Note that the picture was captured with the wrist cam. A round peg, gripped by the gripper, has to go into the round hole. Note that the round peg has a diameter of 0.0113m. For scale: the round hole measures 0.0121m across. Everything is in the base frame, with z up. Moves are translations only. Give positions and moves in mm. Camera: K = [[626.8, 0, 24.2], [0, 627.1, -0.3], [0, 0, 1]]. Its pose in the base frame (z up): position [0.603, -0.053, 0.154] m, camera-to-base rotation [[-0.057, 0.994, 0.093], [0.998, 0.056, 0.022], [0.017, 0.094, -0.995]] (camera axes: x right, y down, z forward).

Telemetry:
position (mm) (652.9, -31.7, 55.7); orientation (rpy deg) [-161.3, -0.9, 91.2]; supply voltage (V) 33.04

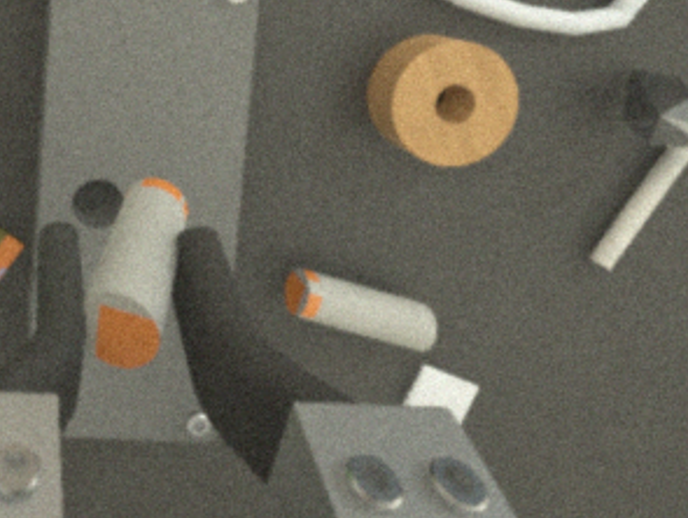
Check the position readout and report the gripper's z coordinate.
55.7 mm

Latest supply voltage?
33.04 V

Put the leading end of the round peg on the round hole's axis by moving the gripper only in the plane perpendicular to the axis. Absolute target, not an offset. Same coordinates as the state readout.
(665.5, -37.5, 55.7)

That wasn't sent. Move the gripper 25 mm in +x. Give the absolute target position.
(677.9, -31.7, 55.7)
